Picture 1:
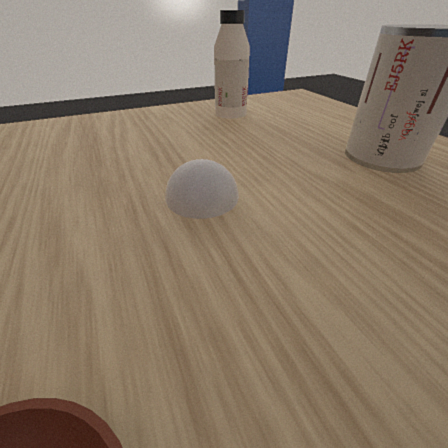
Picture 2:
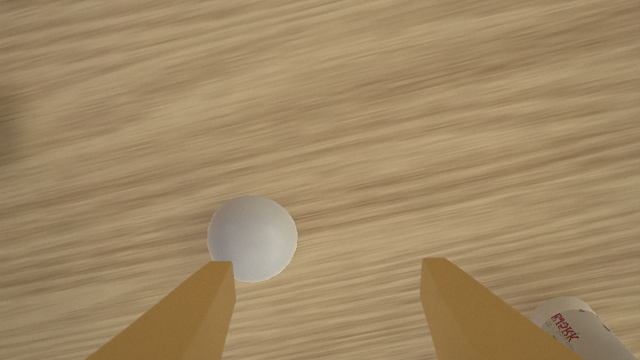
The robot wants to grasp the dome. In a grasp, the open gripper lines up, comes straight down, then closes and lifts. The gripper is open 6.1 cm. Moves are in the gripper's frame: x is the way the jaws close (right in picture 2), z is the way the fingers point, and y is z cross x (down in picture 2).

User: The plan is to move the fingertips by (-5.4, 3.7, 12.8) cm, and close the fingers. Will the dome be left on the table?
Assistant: Yes

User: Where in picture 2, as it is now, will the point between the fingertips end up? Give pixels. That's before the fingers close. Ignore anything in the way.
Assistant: (240, 217)

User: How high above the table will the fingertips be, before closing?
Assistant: 1.4 cm
